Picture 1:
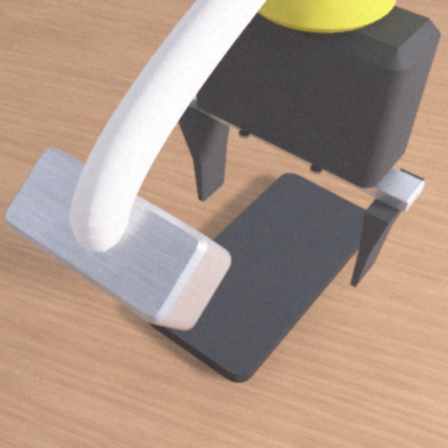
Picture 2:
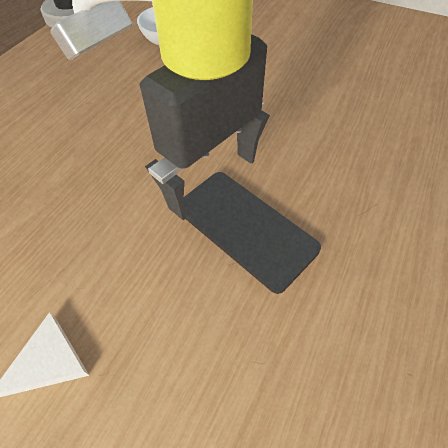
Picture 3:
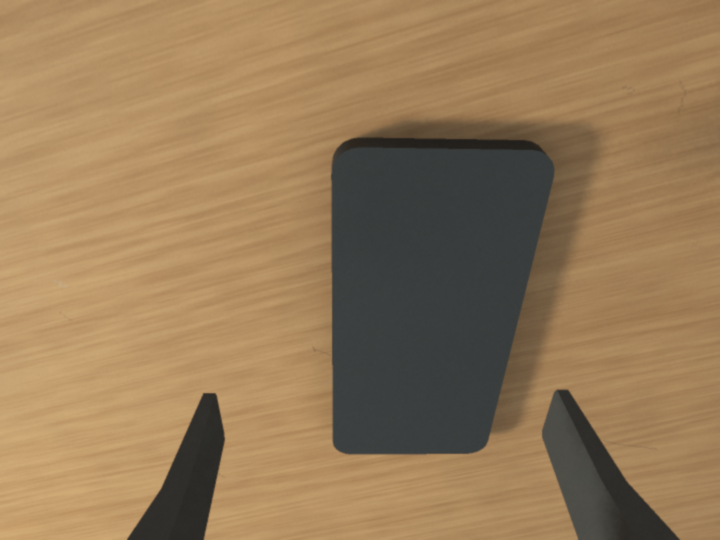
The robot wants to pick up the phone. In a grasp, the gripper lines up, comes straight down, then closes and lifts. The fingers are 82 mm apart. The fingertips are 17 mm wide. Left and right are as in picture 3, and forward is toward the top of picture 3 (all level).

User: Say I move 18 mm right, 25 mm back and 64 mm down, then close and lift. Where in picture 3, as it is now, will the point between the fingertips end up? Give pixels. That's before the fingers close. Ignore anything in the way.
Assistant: [419, 325]

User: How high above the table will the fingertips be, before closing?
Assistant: 3 mm

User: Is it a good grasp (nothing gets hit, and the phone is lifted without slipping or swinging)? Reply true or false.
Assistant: true

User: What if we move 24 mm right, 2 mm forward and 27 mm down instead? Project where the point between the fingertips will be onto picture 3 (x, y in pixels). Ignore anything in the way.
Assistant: [460, 333]

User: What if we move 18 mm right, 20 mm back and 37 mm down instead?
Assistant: [430, 365]
